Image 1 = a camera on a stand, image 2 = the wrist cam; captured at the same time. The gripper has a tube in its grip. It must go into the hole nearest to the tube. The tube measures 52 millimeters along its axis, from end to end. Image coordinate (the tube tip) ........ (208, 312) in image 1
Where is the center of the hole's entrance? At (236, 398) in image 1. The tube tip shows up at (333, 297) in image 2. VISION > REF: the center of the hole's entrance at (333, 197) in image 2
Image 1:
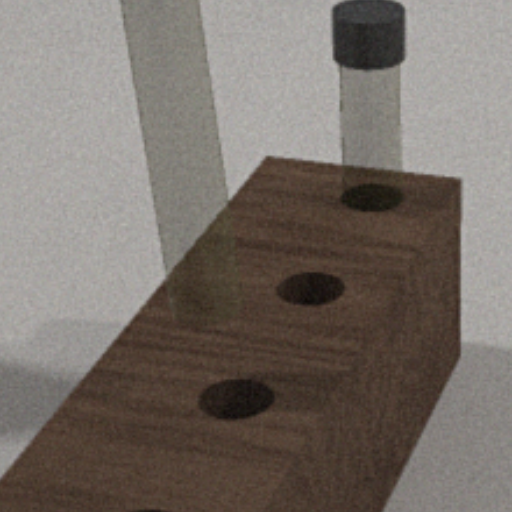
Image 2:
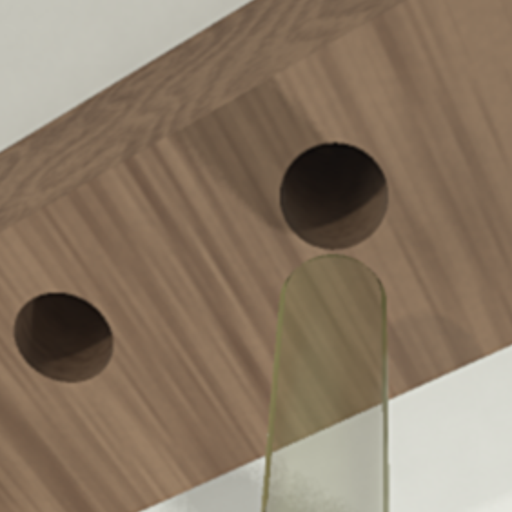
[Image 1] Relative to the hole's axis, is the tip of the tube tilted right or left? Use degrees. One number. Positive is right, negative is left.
4
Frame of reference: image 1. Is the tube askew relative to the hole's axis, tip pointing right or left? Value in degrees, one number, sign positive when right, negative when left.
4
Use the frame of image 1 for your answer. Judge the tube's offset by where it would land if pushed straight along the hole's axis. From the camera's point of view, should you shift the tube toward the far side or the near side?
The near side
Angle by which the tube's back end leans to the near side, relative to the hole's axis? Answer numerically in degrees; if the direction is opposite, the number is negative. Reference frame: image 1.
-6
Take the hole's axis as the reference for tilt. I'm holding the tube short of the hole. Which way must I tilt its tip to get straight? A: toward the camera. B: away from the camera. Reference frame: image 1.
B
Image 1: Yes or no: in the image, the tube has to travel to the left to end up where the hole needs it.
No
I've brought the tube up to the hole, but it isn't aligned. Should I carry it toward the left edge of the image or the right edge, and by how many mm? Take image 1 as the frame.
The right edge, 2.6 mm
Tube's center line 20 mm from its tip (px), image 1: (183, 155)
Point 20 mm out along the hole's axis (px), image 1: (226, 253)
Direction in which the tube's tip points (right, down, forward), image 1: [0.09, 0.91, 0.40]
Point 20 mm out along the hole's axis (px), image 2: (330, 305)
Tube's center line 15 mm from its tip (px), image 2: (328, 415)
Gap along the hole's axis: 10.6 mm
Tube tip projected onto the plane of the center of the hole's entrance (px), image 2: (334, 242)
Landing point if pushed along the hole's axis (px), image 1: (214, 387)
